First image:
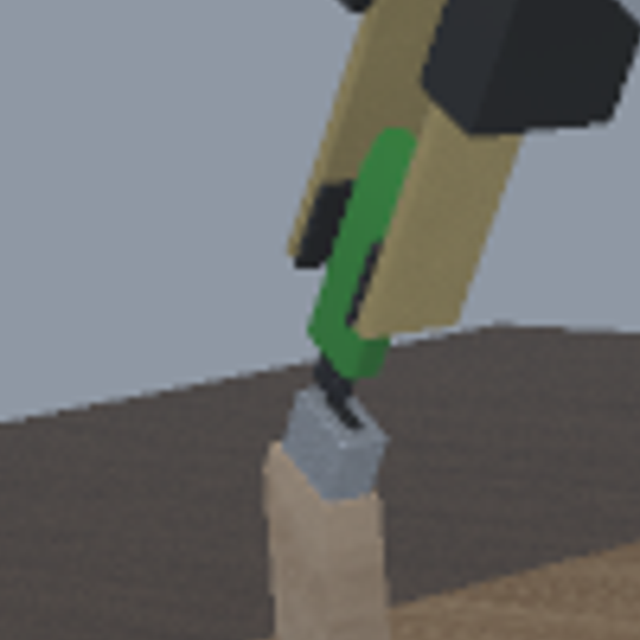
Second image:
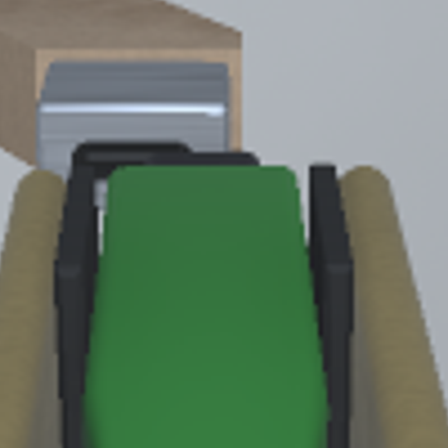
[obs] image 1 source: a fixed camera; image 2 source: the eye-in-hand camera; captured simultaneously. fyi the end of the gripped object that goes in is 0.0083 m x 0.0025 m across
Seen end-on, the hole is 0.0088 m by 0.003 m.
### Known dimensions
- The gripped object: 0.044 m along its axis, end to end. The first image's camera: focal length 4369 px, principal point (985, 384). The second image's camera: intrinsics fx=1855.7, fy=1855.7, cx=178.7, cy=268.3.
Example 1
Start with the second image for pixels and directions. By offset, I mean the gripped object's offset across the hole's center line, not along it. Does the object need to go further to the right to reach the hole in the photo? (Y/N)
N
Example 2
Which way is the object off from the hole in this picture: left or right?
right
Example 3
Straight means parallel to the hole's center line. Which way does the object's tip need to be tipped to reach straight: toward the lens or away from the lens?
Away from the lens, by 1.7°.
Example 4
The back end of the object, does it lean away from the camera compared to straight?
Yes
